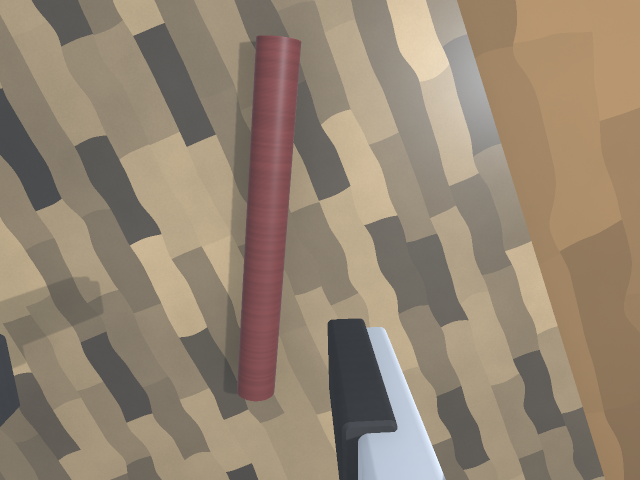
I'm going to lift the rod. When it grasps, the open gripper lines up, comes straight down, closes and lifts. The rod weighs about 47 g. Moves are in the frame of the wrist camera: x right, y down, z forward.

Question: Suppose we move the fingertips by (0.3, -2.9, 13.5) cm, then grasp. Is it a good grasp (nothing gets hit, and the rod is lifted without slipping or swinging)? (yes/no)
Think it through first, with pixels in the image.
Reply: Open fingertips: (201, 234) and (330, 229)
Their height above the table: 0.9 cm
Way in: clear.
The fingers overlap it by 1.1 cm from their tips.
Width at the pads: 2.1 cm
Once gripped, the pads press on it about 5° from head-on.
Weight: about 47 g
Center of mass: (266, 231), 0.1 cm horizontally from the middle of where it's gripped
The pads can hold that.
Answer: yes

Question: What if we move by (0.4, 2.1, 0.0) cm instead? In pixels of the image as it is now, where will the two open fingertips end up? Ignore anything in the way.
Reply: (32, 476) and (345, 459)

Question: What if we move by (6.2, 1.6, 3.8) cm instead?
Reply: (325, 389) and (545, 378)

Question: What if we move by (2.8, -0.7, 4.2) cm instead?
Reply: (206, 306) and (422, 297)
